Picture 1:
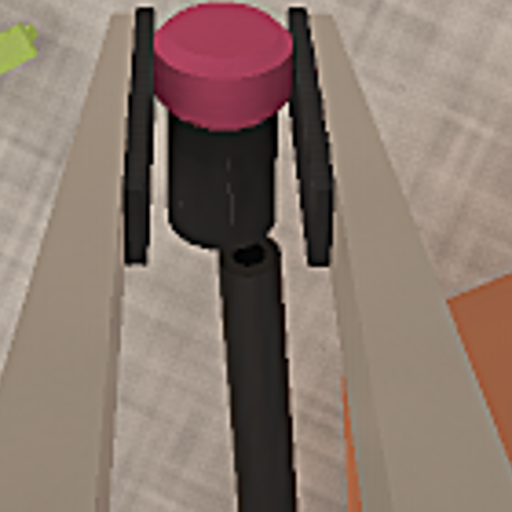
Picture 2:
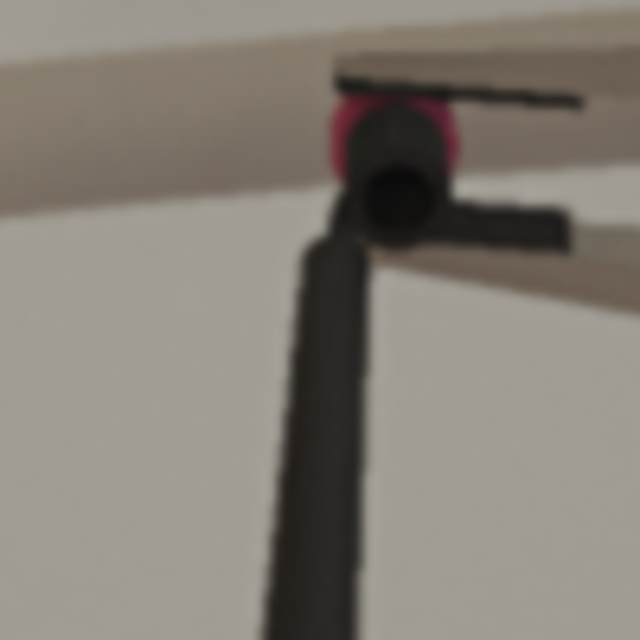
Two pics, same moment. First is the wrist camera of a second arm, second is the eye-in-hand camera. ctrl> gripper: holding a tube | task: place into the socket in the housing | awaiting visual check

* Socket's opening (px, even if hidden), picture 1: [221, 213]
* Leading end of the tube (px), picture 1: [248, 253]
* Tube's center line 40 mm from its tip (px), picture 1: [267, 503]
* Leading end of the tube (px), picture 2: [335, 265]
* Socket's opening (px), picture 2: [398, 199]
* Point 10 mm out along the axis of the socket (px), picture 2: [401, 233]
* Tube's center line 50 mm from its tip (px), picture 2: [317, 532]
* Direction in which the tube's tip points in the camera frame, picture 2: [0.07, -0.45, 0.89]
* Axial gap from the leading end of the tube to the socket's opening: 10.9 mm
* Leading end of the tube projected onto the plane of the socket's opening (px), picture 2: [335, 227]
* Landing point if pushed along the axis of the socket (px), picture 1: [249, 177]

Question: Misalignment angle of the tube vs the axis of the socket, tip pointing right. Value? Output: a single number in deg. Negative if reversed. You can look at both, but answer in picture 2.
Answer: 2.1

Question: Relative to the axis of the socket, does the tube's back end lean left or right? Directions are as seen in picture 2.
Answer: Left

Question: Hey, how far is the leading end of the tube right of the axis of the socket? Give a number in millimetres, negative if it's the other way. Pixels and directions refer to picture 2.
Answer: -7.2

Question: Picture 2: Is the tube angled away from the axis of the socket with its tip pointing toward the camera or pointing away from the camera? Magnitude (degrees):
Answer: Toward, 4.2°

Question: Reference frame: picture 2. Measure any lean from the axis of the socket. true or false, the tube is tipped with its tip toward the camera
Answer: true

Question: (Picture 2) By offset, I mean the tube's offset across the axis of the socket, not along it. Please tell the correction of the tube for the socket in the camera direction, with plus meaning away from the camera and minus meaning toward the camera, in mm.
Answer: -3.1 mm

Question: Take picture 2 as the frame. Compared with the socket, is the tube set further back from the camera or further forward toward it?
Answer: Further back
